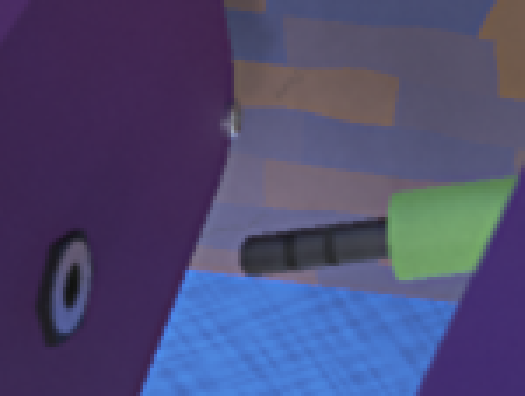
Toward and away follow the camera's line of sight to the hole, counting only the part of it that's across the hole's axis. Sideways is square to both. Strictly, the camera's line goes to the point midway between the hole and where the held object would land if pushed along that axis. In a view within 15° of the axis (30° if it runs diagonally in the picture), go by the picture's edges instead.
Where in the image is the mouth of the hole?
(72, 286)
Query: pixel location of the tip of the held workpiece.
(244, 257)
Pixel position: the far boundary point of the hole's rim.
(80, 286)
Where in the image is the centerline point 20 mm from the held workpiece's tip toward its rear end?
(465, 227)
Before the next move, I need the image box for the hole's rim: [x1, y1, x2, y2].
[62, 263, 81, 310]
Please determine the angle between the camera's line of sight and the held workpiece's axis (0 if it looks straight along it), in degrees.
70°
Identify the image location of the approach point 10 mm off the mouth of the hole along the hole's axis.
(184, 286)
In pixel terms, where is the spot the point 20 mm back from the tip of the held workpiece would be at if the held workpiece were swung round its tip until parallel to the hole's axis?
(468, 257)
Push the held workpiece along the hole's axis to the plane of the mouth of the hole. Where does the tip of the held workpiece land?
(73, 257)
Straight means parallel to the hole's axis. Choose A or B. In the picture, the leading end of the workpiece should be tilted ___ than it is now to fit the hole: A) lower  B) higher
B
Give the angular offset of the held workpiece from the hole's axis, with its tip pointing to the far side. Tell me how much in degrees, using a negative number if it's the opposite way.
5
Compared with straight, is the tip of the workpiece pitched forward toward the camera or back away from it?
The tip is pitched back away from the camera.
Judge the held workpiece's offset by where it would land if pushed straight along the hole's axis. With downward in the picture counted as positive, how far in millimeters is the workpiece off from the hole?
-2.4 mm
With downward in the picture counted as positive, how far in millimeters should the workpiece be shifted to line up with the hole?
+2.4 mm
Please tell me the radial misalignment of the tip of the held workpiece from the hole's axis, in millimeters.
2.5 mm
